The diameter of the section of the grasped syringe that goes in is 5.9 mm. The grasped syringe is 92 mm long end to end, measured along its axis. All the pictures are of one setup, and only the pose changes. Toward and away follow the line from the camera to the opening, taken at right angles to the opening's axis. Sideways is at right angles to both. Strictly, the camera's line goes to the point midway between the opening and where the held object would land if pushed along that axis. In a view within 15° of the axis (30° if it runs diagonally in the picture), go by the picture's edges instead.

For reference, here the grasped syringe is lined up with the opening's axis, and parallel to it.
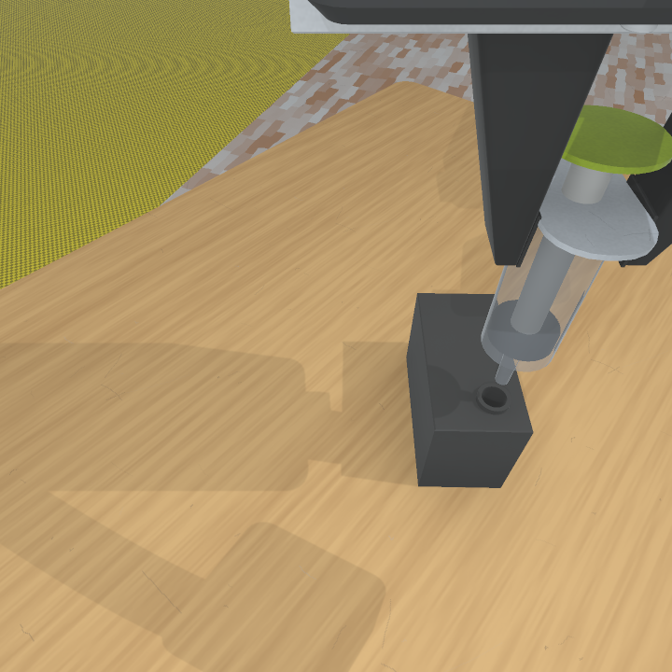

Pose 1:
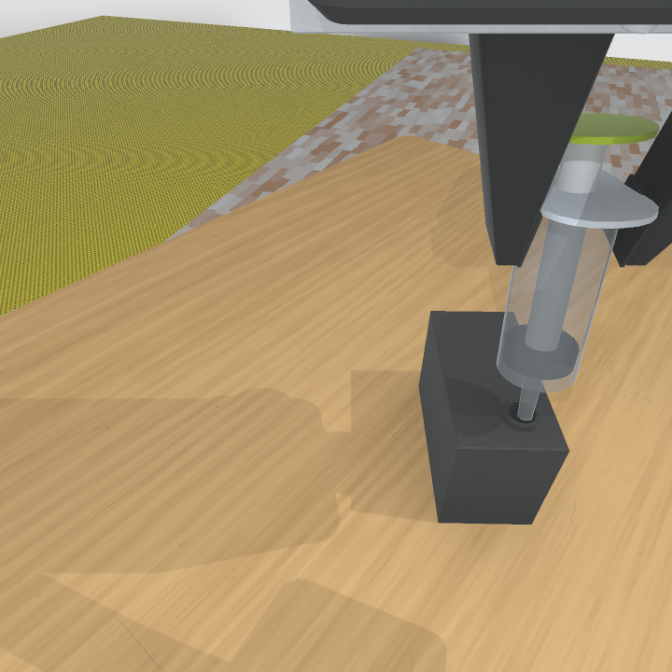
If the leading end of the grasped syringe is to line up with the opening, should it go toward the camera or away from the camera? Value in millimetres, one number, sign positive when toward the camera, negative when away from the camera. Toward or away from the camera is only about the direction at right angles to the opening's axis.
-1.8
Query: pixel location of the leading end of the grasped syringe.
(524, 416)

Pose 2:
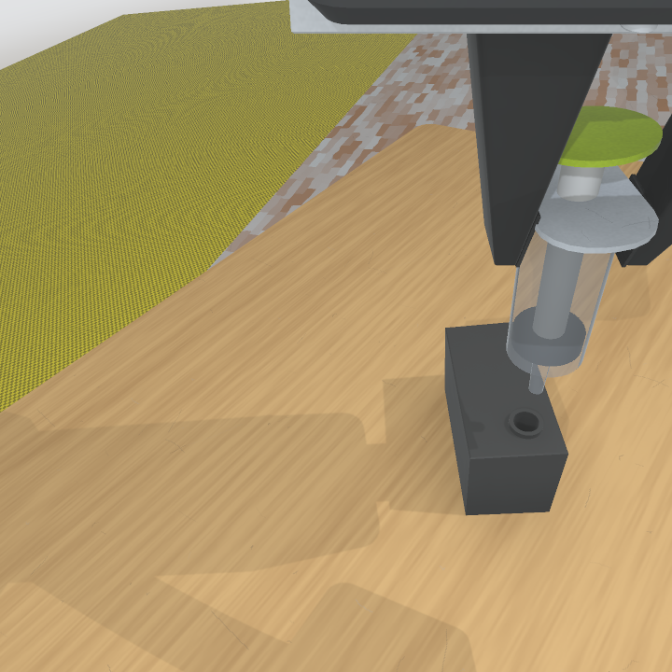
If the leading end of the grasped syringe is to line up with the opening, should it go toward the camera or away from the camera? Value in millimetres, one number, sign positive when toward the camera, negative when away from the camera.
-2.4
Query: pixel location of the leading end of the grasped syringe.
(535, 389)

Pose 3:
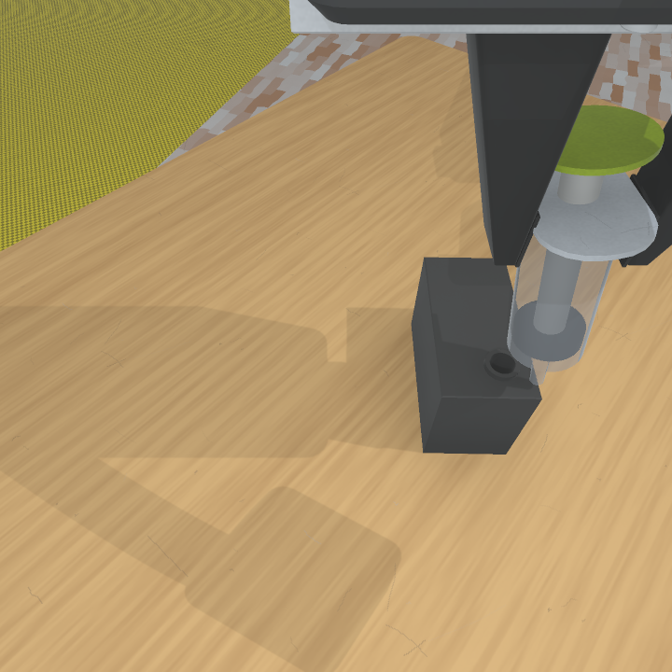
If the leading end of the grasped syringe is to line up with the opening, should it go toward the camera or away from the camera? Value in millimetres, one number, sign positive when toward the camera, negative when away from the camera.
-0.9
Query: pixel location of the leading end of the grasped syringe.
(536, 379)

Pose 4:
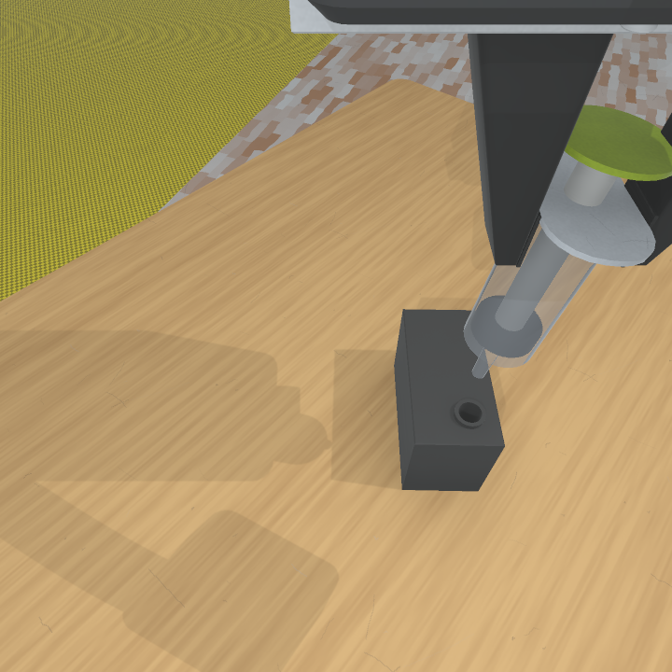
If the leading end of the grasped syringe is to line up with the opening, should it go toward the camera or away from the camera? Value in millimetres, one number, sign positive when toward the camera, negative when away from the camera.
-1.9
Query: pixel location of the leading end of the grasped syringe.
(478, 373)

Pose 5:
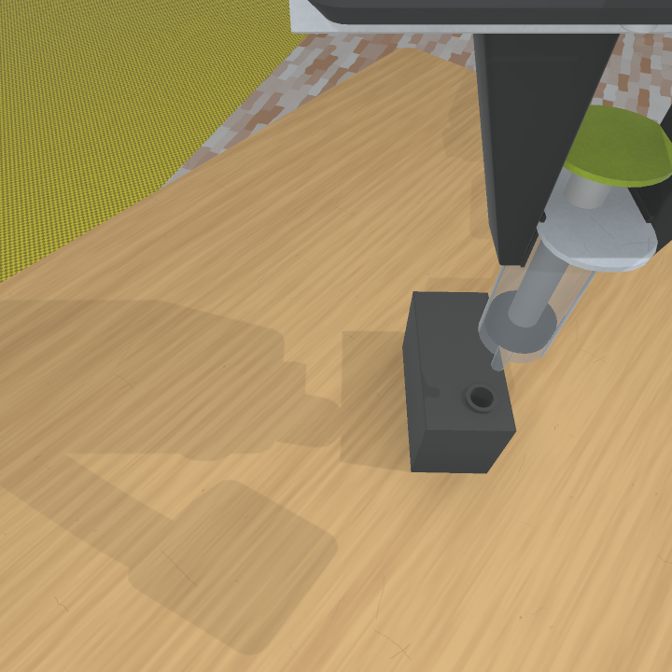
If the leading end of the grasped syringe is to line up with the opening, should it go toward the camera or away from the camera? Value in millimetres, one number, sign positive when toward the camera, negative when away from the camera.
-0.1
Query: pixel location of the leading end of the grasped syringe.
(497, 365)

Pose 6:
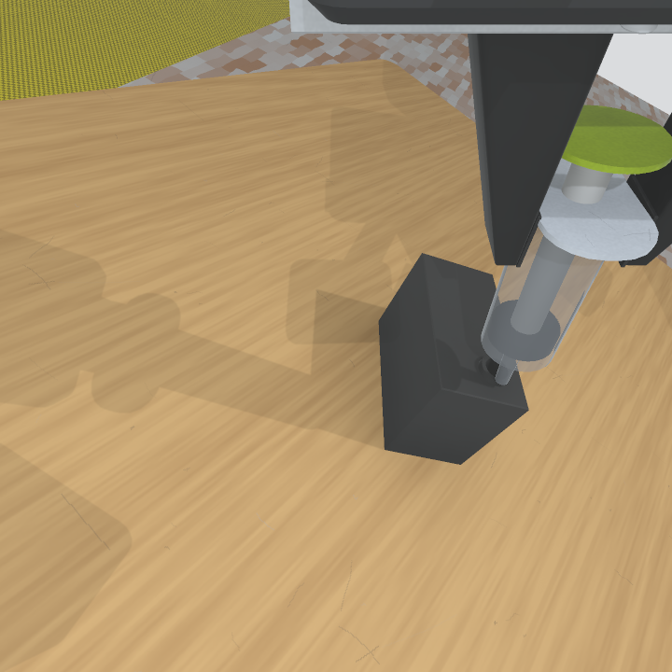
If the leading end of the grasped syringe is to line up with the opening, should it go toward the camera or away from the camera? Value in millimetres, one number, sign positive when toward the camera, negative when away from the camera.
-4.1
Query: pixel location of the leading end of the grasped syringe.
(501, 379)

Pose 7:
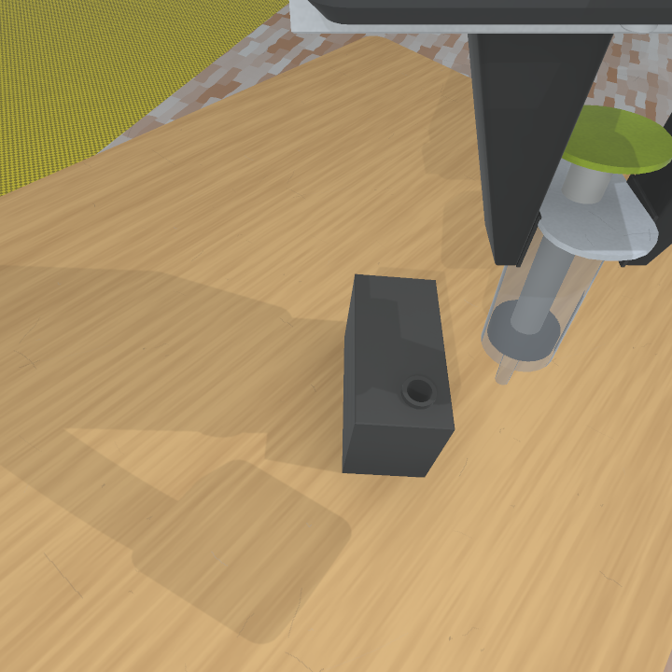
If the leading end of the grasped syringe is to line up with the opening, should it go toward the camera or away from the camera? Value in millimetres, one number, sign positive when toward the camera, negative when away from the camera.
17.0
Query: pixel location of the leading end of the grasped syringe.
(501, 379)
